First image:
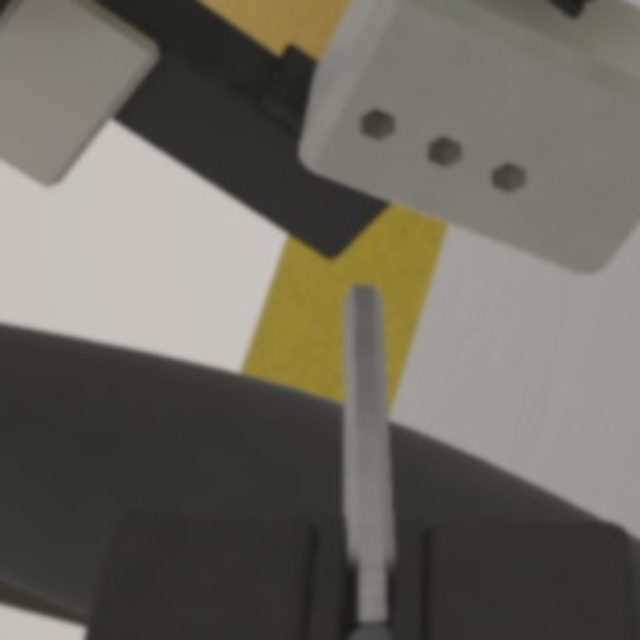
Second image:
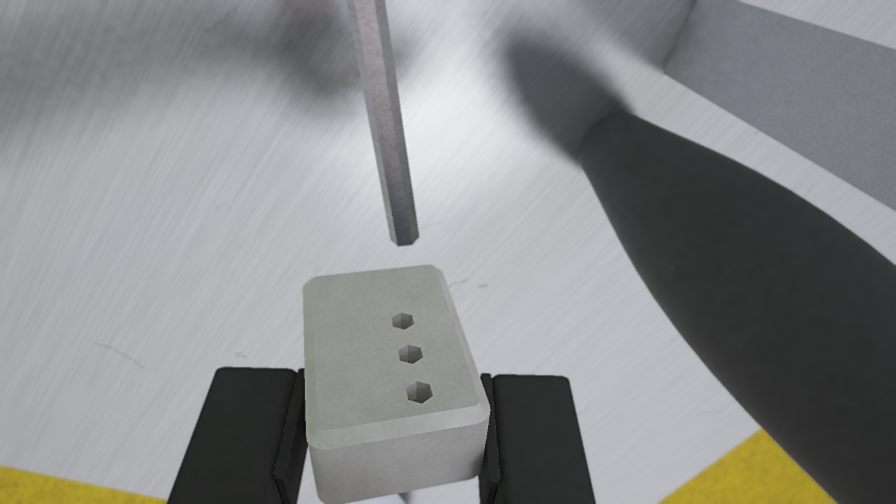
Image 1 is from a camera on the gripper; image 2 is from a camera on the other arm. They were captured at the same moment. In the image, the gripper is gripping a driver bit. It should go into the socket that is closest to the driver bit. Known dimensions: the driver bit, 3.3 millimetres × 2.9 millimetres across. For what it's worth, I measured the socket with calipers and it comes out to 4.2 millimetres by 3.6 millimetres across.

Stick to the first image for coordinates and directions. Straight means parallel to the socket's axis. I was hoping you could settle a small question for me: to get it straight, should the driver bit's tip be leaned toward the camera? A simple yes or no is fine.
Yes
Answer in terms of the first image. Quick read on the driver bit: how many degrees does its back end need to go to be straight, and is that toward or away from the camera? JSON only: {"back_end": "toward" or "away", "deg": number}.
{"back_end": "away", "deg": 6}
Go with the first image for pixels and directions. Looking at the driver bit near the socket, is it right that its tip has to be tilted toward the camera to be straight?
Yes
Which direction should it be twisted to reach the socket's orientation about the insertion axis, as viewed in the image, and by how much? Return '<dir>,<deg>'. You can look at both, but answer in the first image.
clockwise,21
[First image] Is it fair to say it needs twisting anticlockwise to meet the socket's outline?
No
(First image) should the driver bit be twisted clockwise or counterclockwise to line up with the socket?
clockwise
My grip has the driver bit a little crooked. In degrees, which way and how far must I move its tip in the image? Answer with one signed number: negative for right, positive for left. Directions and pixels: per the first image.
-5°
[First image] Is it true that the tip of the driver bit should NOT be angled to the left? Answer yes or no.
yes
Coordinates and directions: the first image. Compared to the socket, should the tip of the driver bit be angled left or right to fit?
Right.
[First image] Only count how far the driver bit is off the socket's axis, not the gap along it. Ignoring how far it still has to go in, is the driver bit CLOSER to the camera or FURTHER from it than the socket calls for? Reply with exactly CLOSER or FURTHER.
CLOSER
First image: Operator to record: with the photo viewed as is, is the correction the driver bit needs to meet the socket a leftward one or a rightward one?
Leftward
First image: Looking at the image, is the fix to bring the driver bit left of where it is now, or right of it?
The fix is to bring it left.
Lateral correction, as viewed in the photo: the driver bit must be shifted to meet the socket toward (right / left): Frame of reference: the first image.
Left
